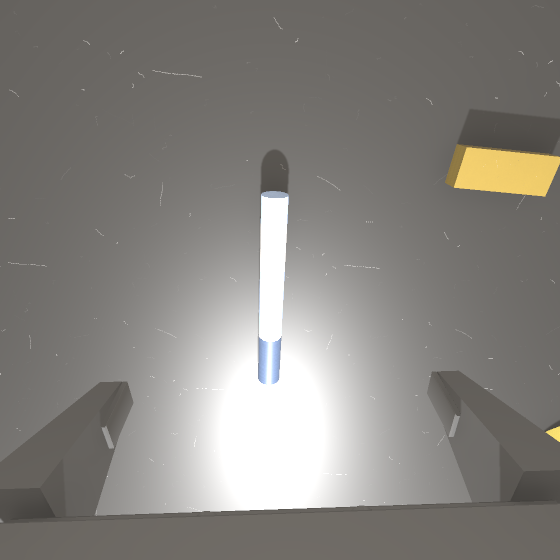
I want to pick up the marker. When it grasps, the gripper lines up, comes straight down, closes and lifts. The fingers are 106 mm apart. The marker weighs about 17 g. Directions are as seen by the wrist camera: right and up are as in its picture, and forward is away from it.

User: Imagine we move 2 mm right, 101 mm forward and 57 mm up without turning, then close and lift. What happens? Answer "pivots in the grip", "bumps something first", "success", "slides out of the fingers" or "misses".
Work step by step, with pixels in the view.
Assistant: Open fingertips: (199, 252) and (366, 247)
Their height above the table: 5 mm
Way in: clear.
The fingers overlap it by 11 mm from their tips.
Width at the pads: 16 mm
Once gripped, the pads press on it about 5° from head-on.
Weight: about 17 g
Center of mass: (271, 298), 34 mm horizontally from the middle of where it's gripped
The pads can hold that.
Answer: success

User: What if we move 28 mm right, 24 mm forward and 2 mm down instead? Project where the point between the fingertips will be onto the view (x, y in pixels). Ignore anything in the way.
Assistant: (346, 374)

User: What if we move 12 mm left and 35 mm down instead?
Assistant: (246, 486)

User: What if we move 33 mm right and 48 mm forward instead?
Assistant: (347, 357)

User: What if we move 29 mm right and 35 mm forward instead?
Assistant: (343, 364)

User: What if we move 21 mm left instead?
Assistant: (222, 386)

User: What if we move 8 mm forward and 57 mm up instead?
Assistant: (280, 228)

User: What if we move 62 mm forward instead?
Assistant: (280, 352)

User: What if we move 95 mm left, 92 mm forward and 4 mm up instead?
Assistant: (123, 335)
